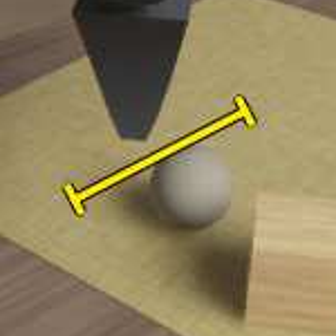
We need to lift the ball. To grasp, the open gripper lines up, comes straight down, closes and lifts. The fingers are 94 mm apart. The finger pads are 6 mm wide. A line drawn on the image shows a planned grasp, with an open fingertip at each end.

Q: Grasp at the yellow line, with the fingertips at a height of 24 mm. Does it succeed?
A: No
